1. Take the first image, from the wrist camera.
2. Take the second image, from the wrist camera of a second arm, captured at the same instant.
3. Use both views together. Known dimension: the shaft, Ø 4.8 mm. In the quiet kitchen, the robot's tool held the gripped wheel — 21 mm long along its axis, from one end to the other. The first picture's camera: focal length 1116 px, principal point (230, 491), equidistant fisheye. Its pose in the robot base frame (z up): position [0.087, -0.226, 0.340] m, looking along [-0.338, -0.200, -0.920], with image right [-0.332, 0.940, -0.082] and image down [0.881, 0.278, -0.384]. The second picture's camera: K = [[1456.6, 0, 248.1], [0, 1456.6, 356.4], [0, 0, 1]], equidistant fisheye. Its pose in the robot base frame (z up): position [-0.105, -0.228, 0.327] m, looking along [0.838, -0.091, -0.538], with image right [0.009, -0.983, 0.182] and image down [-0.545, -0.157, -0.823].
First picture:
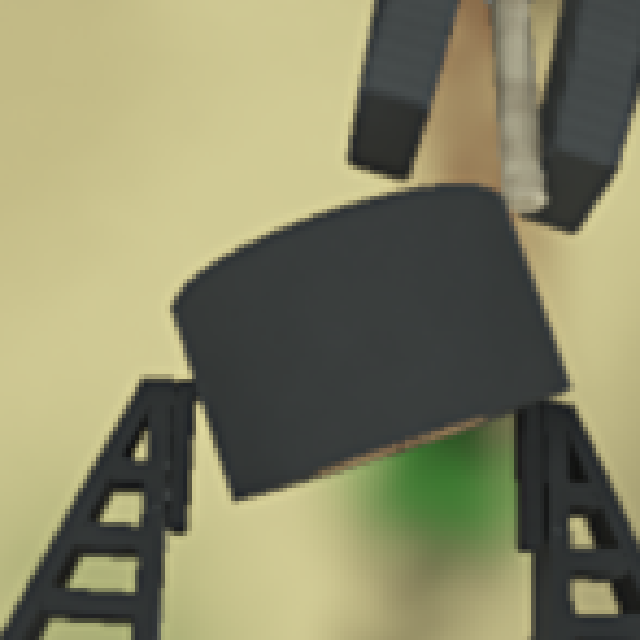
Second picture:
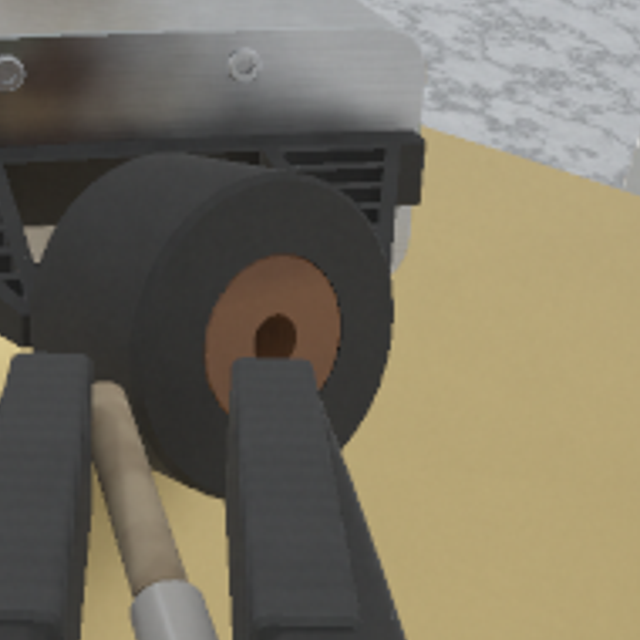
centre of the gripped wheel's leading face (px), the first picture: (335, 251)
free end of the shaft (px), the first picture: (524, 205)
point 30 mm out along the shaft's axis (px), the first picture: (534, 468)
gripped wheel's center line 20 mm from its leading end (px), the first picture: (400, 437)
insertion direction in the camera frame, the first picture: [0.08, -0.94, 0.32]
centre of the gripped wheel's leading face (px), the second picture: (275, 340)
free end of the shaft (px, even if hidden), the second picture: (100, 398)
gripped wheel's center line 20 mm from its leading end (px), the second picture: (167, 306)
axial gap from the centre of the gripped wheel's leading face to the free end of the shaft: 8.2 mm
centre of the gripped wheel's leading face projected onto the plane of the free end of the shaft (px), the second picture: (296, 382)
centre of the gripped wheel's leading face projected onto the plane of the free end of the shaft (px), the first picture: (338, 185)
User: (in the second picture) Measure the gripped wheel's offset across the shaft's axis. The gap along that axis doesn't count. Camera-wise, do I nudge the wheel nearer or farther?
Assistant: nearer
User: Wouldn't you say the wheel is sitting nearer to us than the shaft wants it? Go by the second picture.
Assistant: No
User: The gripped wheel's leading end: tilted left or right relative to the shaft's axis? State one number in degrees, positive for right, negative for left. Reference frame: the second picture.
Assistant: +27
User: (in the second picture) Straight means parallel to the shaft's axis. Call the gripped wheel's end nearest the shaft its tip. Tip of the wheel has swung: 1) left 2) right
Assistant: 2
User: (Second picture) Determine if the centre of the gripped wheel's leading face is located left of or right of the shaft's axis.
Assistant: right
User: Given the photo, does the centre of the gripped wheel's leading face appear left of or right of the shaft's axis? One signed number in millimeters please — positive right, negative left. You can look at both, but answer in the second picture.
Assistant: +18.6
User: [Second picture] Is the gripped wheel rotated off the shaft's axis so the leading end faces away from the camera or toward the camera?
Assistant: toward
